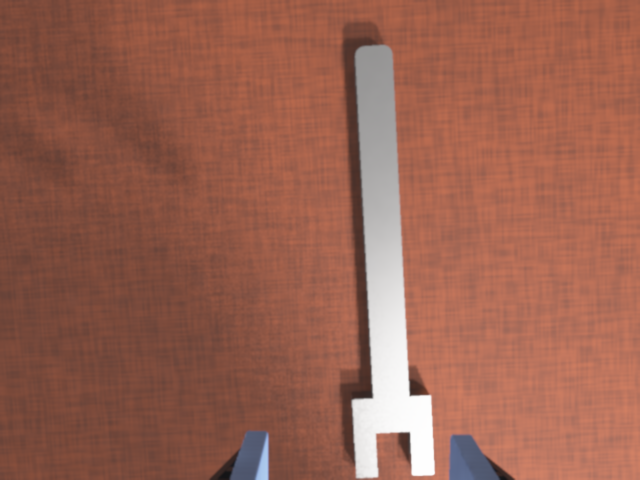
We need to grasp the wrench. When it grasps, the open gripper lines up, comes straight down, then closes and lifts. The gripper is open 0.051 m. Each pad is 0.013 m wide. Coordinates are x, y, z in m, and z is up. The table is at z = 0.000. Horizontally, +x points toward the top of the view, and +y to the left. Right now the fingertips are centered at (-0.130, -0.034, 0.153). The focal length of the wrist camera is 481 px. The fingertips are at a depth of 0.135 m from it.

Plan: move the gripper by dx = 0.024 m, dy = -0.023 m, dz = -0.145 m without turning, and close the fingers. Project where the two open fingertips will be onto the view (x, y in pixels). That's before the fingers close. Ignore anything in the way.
(338, 287) and (426, 288)

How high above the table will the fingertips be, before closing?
0.009 m

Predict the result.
It's held firmly, and lifts cleanly.

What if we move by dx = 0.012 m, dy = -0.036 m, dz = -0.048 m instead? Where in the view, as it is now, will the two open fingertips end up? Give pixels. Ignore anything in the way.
(376, 361) and (511, 363)
